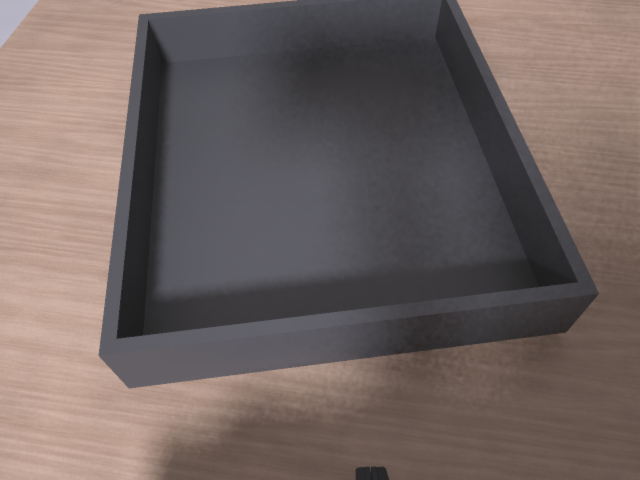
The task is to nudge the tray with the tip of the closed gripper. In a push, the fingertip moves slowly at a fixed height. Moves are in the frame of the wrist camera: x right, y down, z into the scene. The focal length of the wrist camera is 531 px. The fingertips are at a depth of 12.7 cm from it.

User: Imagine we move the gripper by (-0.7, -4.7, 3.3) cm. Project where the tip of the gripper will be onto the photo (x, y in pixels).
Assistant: (337, 267)

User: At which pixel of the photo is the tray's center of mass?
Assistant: (320, 159)

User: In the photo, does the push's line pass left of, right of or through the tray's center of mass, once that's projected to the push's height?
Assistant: Through it

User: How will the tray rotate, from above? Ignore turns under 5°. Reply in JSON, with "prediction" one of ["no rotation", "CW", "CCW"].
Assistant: {"prediction": "no rotation"}
